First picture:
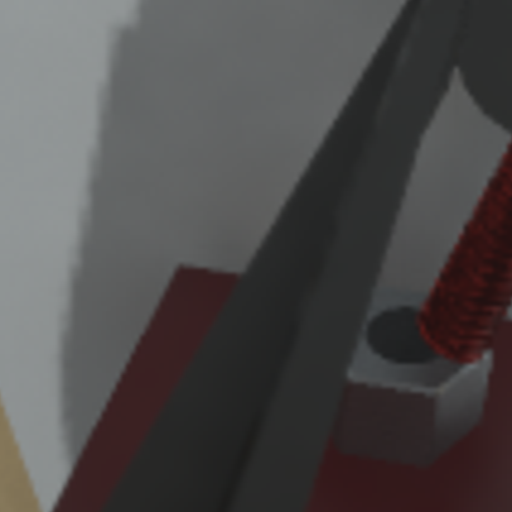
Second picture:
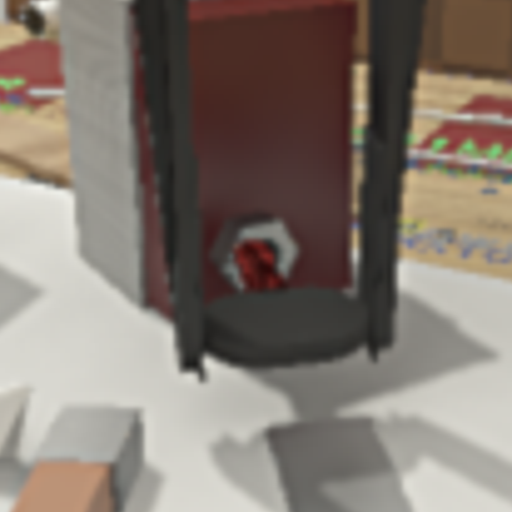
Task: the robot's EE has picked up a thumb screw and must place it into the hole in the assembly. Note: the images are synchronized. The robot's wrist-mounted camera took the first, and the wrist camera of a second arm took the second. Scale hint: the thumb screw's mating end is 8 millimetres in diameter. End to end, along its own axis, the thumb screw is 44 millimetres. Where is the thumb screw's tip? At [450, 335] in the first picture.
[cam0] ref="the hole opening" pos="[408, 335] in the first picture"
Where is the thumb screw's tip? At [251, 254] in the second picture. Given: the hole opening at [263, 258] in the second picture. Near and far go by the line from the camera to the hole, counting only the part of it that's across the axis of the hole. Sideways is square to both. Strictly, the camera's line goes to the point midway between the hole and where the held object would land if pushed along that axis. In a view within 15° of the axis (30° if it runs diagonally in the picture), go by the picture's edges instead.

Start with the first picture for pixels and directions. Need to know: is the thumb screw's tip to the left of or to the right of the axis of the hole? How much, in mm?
Right, 4 mm
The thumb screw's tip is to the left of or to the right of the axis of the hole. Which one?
Right
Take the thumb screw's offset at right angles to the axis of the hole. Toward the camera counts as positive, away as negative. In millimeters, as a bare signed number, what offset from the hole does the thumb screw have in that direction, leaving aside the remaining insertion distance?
3
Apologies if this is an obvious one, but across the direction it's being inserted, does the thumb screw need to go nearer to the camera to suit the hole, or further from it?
further
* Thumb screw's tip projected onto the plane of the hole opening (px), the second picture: [245, 250]
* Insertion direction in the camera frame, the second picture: [-0.58, -0.33, 0.74]
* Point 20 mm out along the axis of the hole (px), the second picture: [313, 292]
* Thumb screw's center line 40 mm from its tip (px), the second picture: [292, 345]
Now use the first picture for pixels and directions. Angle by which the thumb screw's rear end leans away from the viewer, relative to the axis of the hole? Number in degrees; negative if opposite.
0
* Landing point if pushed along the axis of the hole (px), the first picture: [445, 359]
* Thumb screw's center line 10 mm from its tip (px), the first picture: [497, 247]
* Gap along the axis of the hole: 2 mm
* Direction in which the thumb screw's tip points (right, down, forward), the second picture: [-0.29, -0.40, 0.87]
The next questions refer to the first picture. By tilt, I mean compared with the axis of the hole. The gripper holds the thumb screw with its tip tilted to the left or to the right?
The tip is tilted to the left.
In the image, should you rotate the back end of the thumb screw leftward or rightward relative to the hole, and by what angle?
Leftward, 19°
